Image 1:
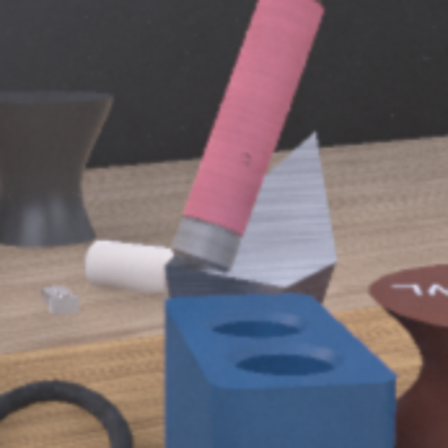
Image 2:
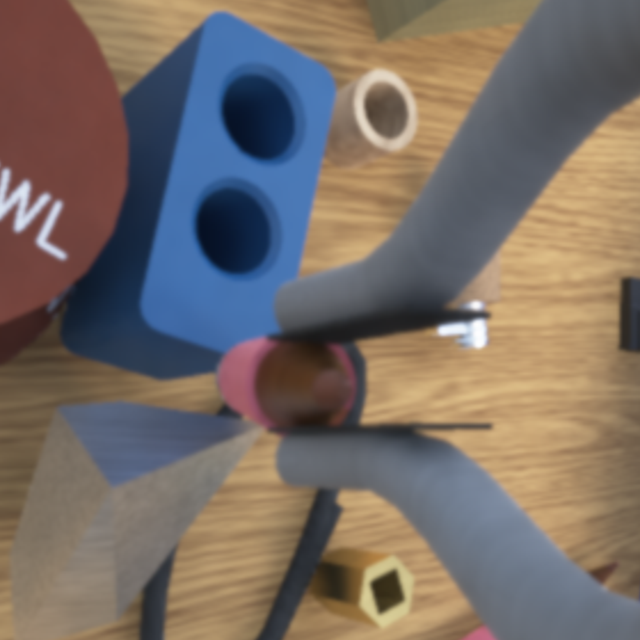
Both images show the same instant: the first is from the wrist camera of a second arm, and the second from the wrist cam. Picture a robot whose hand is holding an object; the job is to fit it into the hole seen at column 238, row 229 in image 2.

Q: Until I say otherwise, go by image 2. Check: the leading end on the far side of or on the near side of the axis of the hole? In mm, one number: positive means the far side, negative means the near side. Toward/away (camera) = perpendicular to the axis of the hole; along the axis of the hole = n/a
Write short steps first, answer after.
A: Image 2: leading end at (251,377), hole at (238,229)
Image 1: leading end at (199,263), hole at (256,323)
Let g be the gap along the axis, d the offset away from image 2's camera, and s the offset downward in image 2
s ≈ 29.1 mm
In image 2 it looks -9.1 mm out along the axis: 0.53 g + 0.84 d - 0.13 s = -9.1
In image 1 it looks 13.1 mm out along the axis: 0.97 g - 0.17 d + 0.18 s = 13.1
Solving: g = 6.3 mm, d = -10.3 mm
Answer: -10.3
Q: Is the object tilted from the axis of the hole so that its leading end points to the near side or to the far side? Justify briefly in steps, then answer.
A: Leading end at (251,377)
50 mm back along its center line: (287,383)
If it were straight, that would be at (416,354)
The difference has a component of 113.8 px to the near side
At about 5.57 px/mm, that's 113.8 / 5.57 = 20.4 mm
Its rear end leans asin(20.4 / 50) = 24° that way, so its leading end points to the far side
Answer: far side
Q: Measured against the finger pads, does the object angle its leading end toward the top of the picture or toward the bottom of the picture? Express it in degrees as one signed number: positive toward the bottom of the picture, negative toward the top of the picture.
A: -5
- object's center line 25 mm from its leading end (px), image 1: (237,157)
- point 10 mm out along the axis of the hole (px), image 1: (257,275)
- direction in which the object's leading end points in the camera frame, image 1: [-0.34, 0.94, -0.02]
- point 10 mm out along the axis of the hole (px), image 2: (262,218)
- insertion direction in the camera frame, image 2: [-0.52, 0.00, 0.85]
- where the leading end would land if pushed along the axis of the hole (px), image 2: (236,379)
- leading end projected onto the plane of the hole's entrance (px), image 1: (199,291)
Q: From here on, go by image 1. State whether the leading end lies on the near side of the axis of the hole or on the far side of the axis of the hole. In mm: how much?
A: 28.4 mm to the far side
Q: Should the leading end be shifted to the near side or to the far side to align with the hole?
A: near side
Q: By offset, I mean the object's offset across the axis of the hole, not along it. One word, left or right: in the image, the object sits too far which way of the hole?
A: left
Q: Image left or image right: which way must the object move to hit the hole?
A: Image right
